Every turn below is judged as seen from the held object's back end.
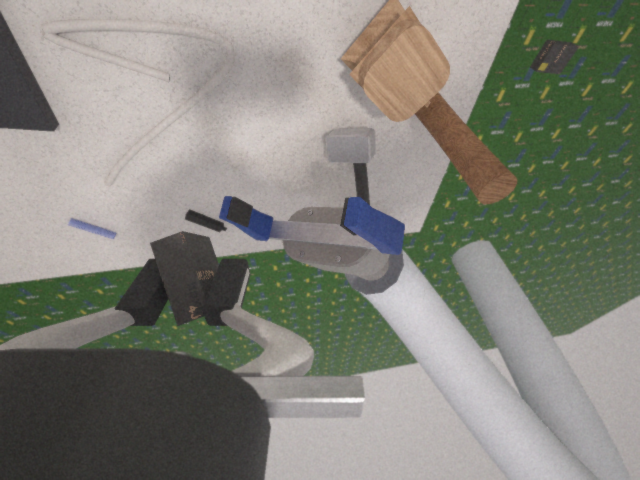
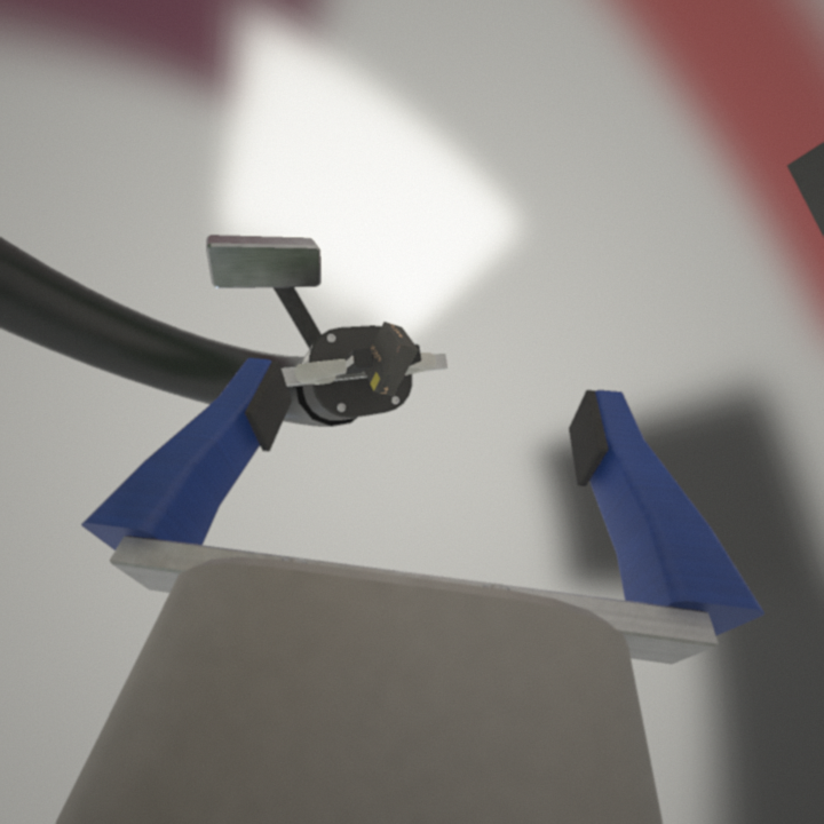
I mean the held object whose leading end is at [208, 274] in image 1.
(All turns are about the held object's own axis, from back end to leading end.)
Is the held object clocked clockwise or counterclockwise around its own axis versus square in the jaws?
counterclockwise
